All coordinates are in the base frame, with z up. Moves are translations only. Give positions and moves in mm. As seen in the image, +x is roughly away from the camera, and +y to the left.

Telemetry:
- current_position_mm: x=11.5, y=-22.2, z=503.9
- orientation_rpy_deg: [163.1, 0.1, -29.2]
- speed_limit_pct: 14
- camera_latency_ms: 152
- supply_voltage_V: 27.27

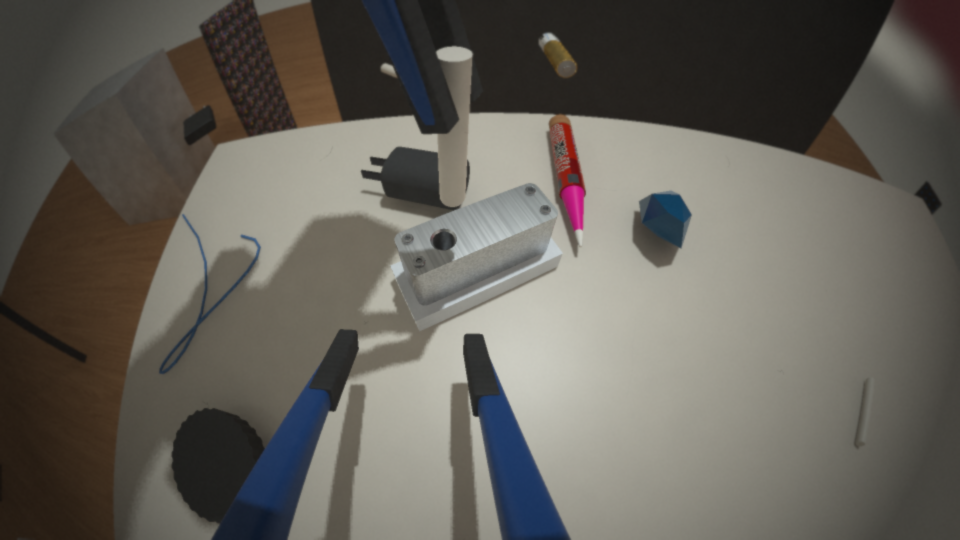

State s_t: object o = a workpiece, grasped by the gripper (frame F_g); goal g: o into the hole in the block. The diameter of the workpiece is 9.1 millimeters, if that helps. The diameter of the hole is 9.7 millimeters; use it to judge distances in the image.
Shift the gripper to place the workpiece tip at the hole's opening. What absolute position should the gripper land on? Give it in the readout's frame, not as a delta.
x=14.2, y=-17.3, z=475.5

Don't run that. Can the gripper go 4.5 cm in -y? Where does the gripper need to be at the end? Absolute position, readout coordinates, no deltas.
x=11.5, y=-67.2, z=503.9
